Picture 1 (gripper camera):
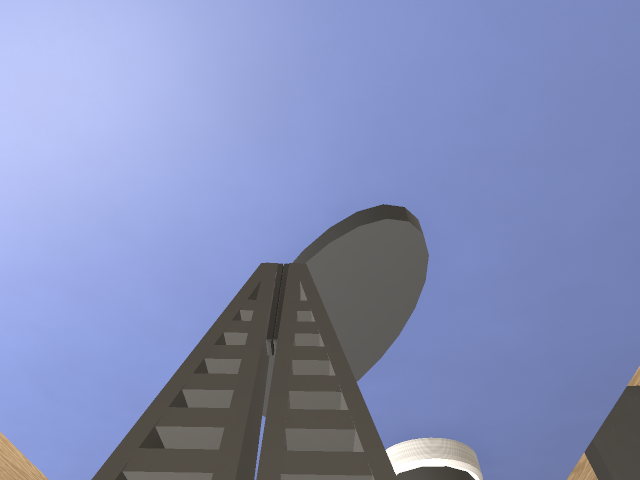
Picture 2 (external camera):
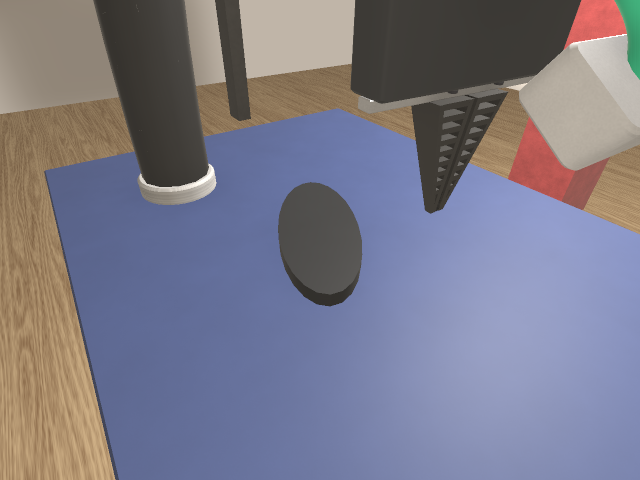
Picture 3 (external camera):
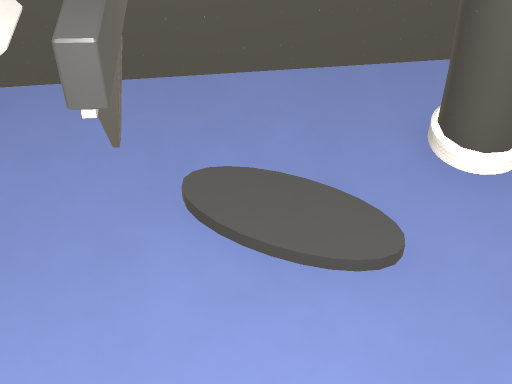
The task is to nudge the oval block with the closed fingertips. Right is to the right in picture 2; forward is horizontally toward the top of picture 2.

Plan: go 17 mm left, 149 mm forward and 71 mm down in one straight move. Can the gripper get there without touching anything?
Yes.
